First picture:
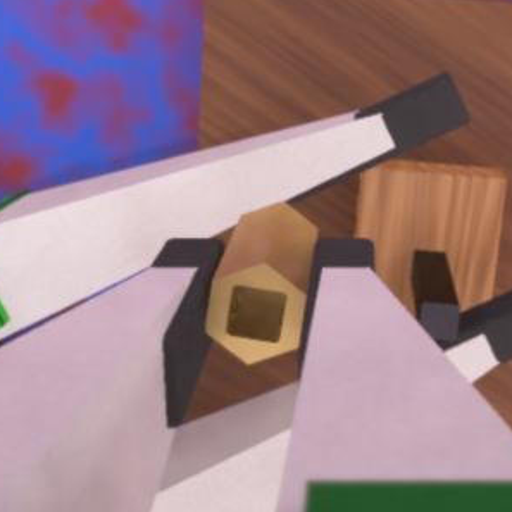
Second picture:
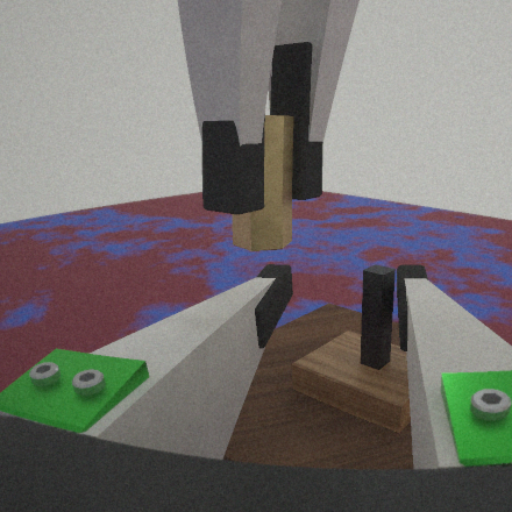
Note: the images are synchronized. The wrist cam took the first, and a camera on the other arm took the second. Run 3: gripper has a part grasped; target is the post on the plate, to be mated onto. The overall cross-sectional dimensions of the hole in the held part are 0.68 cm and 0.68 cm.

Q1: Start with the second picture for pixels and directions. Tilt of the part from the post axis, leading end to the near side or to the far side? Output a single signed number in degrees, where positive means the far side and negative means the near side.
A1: 0
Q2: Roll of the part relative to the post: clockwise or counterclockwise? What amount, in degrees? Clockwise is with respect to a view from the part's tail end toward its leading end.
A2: 5° clockwise
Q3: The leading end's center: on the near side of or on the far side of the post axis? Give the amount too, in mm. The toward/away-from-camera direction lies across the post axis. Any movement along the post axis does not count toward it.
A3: 12.5 mm to the near side
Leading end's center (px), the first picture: x=276, y=242
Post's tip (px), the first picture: x=439, y=321
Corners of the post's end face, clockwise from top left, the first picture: x=422, y=302, x=460, y=305, x=456, y=341, x=418, y=338
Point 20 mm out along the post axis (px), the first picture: x=450, y=375
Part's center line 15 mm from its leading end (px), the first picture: x=266, y=276
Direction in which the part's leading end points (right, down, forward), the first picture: [0.00, -0.25, 0.97]
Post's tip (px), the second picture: x=379, y=269
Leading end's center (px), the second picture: x=262, y=244
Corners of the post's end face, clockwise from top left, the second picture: x=362, y=270, x=375, y=264, x=396, y=269, x=383, y=275
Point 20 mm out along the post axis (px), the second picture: x=382, y=192
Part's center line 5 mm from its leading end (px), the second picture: x=262, y=222
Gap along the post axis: 9.7 mm
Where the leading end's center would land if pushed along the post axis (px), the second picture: x=263, y=284
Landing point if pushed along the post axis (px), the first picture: x=281, y=223
